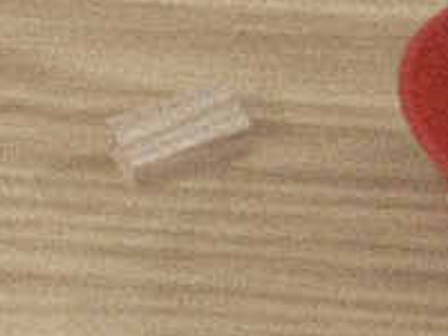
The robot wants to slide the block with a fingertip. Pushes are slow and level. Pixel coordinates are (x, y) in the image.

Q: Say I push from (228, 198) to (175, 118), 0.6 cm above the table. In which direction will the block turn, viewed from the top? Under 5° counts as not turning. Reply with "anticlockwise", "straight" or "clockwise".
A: anticlockwise
